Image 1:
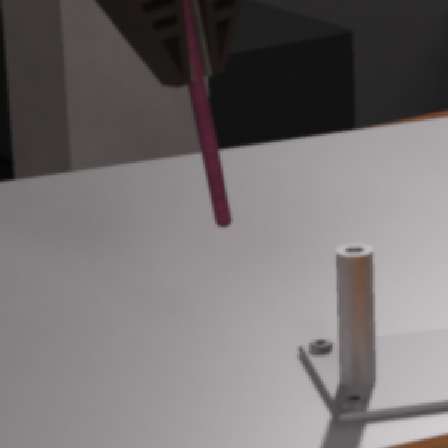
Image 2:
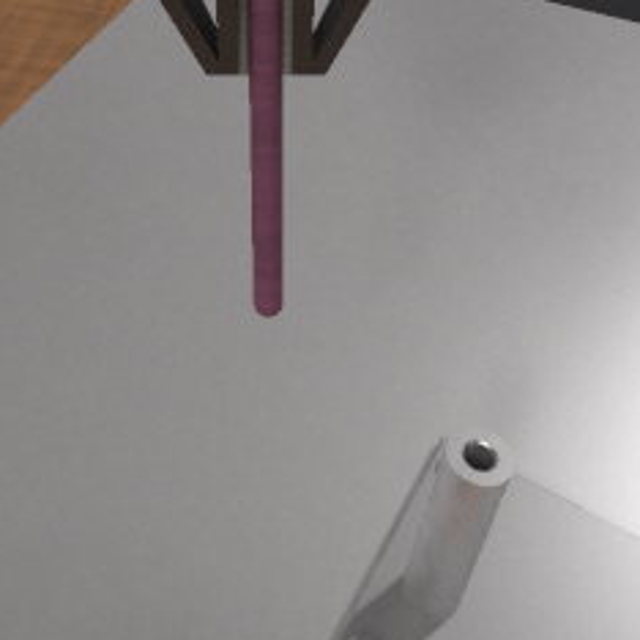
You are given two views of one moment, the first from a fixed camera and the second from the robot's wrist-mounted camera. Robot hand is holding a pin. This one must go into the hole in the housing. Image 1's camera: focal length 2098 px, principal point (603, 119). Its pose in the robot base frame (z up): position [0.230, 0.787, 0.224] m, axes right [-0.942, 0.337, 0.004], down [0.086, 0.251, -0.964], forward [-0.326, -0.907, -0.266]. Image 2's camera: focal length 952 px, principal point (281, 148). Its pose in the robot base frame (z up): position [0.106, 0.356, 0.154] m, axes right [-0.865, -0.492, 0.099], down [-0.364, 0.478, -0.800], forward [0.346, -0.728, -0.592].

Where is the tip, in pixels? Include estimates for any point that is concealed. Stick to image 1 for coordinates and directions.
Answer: (225, 227)
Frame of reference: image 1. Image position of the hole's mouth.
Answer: (354, 250)
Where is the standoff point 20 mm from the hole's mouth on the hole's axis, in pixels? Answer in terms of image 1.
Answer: (352, 178)
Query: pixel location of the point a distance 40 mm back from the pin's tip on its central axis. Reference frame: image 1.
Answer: (195, 80)
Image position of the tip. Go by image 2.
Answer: (268, 313)
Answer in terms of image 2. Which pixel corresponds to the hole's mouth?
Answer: (480, 455)
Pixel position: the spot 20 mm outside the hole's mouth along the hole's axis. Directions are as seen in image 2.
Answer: (513, 363)
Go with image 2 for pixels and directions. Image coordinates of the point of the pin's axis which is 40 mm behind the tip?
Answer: (266, 68)
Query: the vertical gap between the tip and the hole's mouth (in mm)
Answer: 11.2 mm
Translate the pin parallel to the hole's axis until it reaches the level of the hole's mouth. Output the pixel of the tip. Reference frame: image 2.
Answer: (261, 364)
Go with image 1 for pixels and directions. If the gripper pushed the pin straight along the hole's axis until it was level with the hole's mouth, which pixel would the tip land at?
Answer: (226, 268)
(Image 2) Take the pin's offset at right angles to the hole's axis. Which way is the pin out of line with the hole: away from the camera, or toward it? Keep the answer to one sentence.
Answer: It is out of line away from the camera.
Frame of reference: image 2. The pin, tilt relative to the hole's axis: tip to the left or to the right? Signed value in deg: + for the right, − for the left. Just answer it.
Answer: 7
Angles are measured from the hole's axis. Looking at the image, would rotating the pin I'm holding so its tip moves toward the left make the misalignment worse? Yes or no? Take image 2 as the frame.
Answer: No
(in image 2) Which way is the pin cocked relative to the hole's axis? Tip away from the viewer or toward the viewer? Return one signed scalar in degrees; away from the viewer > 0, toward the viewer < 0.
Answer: -4
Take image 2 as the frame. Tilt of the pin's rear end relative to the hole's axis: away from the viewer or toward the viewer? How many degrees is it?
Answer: Away, 4°
